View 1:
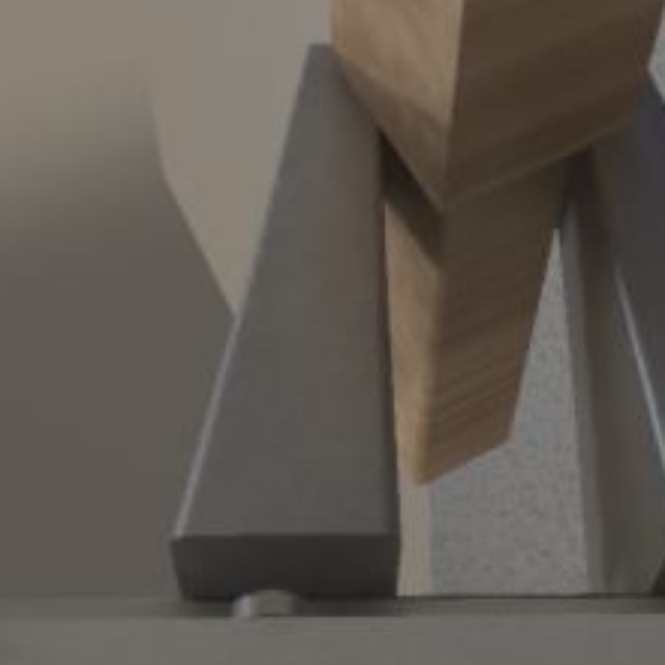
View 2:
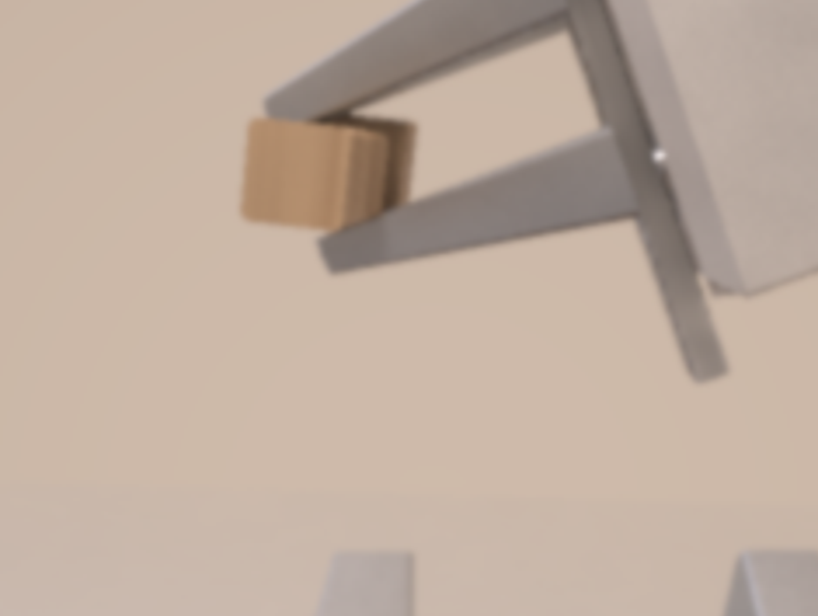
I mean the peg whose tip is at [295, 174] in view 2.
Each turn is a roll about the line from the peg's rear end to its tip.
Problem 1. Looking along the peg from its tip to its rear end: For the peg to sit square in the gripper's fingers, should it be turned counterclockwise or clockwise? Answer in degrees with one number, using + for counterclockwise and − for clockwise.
27
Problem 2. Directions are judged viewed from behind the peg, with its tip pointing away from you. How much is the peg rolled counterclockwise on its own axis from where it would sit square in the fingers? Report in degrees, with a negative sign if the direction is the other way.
27
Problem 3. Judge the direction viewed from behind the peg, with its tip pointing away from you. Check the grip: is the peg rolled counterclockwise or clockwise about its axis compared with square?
Counterclockwise
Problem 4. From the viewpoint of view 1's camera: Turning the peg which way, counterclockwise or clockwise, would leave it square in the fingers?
Clockwise
